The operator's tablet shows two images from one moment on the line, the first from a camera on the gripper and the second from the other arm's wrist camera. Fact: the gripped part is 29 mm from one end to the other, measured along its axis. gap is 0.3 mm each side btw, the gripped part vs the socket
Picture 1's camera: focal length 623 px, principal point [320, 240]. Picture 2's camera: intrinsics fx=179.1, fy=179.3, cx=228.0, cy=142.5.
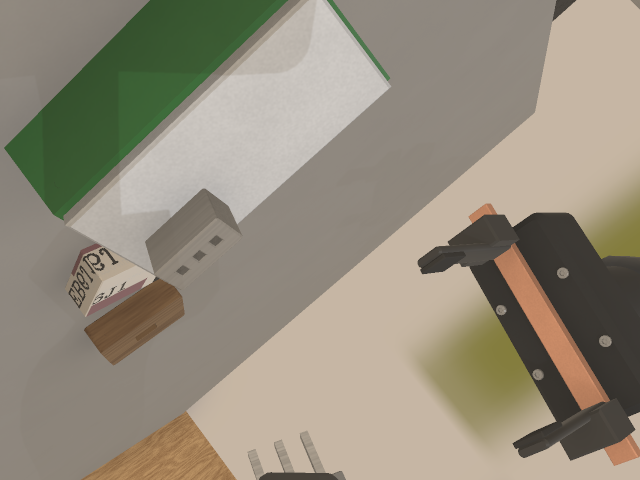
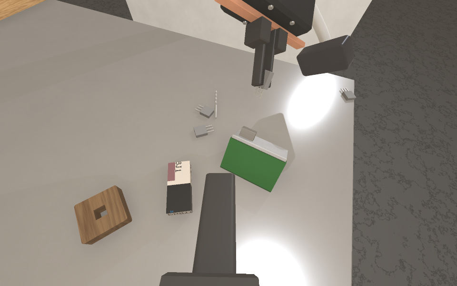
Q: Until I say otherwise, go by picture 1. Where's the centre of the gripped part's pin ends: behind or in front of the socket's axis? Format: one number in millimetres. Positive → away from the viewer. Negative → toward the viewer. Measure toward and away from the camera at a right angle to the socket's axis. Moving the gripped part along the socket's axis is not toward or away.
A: 11.8
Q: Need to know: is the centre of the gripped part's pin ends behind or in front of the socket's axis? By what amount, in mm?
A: behind, 11.8 mm
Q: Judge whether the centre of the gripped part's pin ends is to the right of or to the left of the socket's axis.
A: right
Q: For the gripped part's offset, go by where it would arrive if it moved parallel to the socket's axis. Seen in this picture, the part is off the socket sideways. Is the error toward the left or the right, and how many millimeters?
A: Toward the right, 1.3 mm
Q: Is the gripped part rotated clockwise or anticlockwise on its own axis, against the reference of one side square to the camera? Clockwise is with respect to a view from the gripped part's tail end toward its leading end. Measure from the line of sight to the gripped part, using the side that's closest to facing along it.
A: clockwise
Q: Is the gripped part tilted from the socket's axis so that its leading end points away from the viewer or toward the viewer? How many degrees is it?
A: 0°
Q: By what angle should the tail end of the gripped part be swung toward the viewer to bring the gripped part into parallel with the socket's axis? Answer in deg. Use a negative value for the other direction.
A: 0
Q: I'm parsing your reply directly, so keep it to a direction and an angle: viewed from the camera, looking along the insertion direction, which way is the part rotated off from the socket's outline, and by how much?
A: clockwise 36°
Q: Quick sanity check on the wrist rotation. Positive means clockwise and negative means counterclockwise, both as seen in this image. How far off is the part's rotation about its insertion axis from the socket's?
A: 36°
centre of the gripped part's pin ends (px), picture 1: [278, 443]
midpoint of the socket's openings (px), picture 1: [199, 256]
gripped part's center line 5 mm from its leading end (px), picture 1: [287, 466]
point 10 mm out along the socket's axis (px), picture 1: [211, 287]
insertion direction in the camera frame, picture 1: [-0.38, -0.62, 0.69]
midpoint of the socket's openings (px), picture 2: [249, 129]
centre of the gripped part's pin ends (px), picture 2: [257, 96]
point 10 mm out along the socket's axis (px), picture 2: [252, 122]
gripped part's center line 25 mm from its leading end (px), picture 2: [265, 73]
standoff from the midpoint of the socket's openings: 42.3 mm
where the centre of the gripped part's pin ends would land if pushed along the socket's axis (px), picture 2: [244, 130]
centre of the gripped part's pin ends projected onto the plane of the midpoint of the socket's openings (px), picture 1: [218, 289]
